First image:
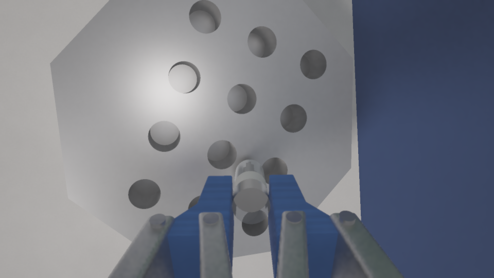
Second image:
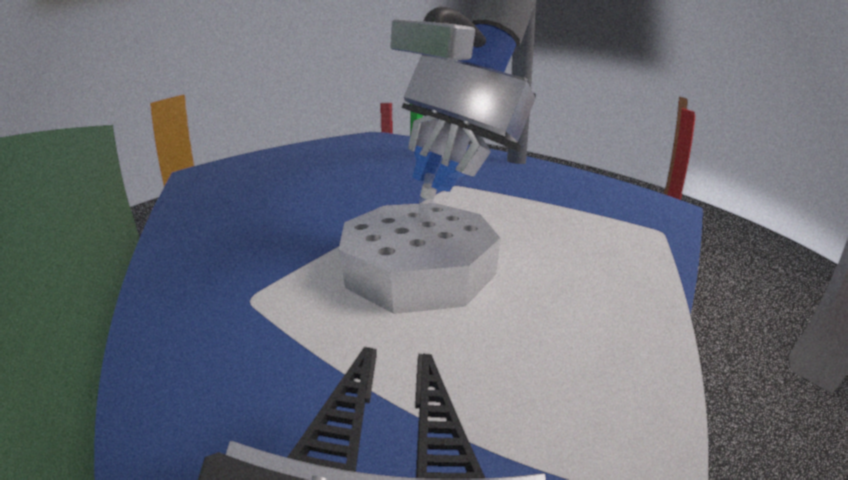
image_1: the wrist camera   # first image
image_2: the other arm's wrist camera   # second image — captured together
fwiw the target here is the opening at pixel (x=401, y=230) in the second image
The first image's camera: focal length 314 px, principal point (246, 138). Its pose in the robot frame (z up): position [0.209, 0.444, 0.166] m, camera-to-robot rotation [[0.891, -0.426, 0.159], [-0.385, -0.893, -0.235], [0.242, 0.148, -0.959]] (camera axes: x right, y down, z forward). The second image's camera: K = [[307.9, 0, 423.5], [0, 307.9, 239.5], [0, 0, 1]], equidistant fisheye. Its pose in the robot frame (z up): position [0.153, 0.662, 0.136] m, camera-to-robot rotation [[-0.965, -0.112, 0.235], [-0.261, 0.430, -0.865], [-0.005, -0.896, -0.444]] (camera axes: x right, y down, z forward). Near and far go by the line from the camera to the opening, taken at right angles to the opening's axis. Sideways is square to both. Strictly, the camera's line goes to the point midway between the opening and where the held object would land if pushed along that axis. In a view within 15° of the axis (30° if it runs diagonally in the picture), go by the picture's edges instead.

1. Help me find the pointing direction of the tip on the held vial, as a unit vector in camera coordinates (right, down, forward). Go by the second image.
[-0.20, 0.82, 0.54]

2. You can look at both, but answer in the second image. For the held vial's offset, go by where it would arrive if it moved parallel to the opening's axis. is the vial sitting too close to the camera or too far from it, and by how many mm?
too far from the camera, 28.0 mm

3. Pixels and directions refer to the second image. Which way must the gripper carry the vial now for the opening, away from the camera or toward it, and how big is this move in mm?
Toward the camera, 28.0 mm.

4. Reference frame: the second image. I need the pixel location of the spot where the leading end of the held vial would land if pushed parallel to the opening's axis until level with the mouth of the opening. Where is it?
(423, 218)

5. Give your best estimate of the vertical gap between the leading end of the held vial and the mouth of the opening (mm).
3.7 mm

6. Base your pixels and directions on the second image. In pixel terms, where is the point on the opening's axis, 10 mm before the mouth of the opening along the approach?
(401, 220)

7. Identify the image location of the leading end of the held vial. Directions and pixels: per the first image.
(249, 172)

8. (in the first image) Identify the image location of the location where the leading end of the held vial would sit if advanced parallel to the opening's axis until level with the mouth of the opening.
(247, 170)

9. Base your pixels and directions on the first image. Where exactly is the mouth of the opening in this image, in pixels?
(242, 99)

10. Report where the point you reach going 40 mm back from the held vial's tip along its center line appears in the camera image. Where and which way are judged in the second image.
(432, 177)

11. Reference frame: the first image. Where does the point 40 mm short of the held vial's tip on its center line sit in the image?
(251, 205)

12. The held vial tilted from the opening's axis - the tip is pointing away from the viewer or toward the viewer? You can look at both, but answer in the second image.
Away

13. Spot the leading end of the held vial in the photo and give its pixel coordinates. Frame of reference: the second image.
(423, 214)

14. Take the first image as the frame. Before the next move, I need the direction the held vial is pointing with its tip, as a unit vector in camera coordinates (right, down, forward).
[-0.01, -0.18, 0.98]

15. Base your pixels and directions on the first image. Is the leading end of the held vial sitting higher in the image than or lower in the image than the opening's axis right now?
Lower

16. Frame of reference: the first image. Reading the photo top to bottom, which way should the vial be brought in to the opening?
Toward the top
